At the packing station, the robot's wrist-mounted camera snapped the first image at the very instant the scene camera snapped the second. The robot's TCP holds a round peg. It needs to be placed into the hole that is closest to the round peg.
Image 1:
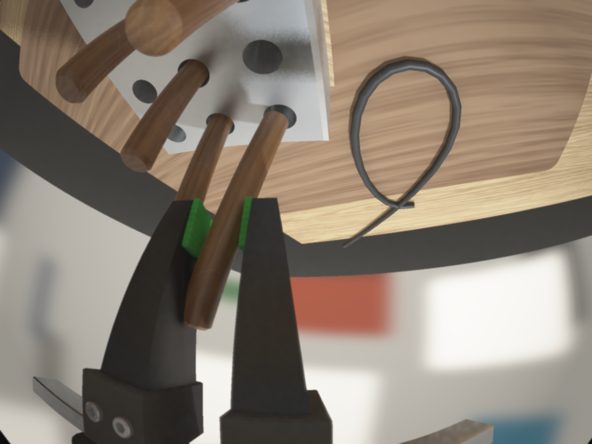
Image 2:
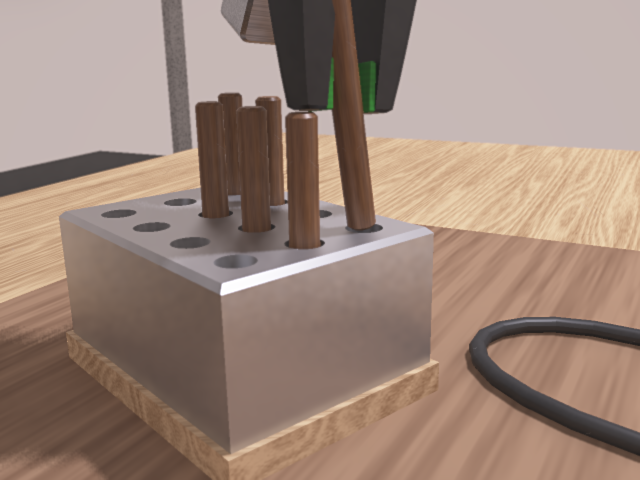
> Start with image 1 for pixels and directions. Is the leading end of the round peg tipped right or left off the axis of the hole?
right
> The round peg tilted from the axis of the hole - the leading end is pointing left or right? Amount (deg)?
9 degrees right
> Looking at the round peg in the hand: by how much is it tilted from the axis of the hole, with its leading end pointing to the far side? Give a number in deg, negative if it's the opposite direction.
-5
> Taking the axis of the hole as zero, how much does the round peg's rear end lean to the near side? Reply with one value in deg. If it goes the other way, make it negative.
-5
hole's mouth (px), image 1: (279, 117)
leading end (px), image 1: (277, 118)
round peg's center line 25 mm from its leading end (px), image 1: (250, 175)
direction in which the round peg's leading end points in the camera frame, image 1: [0.27, -0.89, 0.37]
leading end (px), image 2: (361, 225)
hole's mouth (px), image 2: (364, 227)
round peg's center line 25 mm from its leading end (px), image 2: (352, 150)
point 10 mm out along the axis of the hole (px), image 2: (364, 197)
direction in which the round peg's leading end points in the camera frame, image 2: [0.14, 0.90, 0.41]
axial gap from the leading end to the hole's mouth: 0.8 mm
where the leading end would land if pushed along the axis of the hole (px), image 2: (361, 228)
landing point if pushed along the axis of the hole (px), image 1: (277, 117)
